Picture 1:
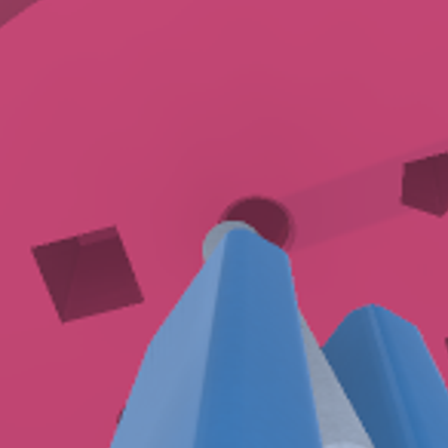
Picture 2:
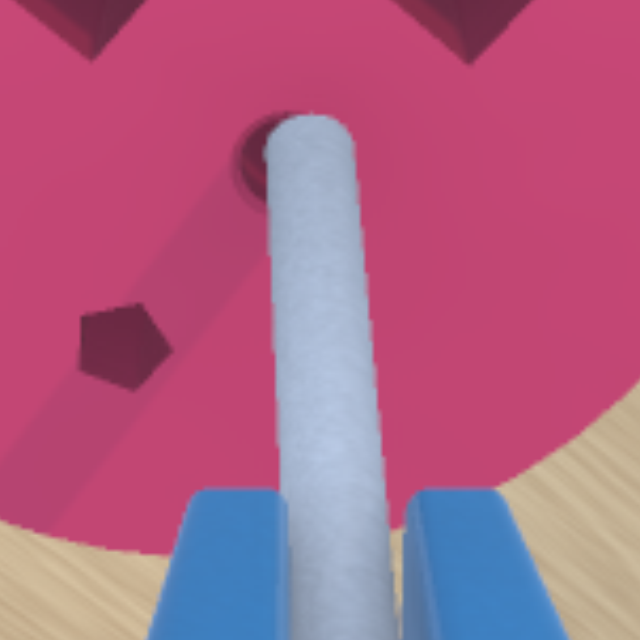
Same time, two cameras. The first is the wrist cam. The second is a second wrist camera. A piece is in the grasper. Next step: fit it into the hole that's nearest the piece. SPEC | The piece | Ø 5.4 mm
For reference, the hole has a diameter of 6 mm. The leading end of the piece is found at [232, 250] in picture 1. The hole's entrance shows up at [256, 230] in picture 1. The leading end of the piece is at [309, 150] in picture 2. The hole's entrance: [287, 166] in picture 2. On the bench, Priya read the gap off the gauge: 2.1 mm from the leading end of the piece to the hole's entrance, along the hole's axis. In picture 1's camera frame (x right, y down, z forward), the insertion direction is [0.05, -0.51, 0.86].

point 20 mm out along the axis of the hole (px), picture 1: [251, 343]
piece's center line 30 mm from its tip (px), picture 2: [334, 509]
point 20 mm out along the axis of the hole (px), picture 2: [289, 300]
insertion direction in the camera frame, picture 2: [0.00, -0.42, 0.91]
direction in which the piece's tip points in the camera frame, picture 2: [-0.03, -0.67, 0.74]
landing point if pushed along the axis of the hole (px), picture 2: [309, 137]
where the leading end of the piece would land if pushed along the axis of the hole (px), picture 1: [233, 239]
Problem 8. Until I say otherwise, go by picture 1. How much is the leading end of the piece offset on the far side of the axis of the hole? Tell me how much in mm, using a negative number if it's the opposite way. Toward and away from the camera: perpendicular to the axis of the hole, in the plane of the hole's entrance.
1.0
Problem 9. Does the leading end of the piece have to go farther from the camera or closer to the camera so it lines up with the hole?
closer
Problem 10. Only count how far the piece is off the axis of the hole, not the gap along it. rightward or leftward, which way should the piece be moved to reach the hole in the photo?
rightward
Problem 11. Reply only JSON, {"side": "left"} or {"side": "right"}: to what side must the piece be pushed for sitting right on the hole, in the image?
{"side": "right"}
